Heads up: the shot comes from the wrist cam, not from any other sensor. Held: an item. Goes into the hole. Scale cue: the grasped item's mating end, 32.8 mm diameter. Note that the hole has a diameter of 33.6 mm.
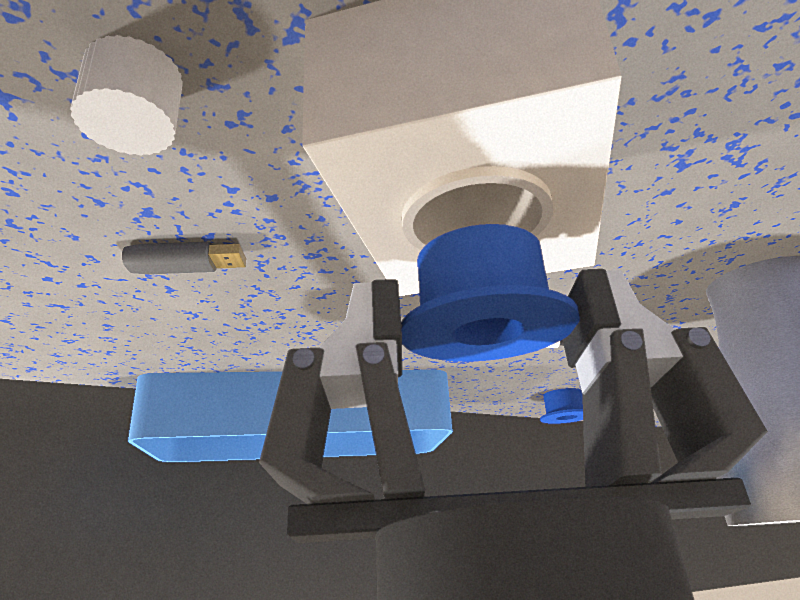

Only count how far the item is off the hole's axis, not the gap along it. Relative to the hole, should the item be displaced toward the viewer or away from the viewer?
Toward the viewer
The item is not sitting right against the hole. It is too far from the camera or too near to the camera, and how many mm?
Too far from the camera, by 5.9 mm.
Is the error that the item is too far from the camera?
Yes
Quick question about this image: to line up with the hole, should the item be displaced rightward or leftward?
It should be displaced rightward.
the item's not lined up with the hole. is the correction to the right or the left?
to the right
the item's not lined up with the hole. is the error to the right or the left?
to the left
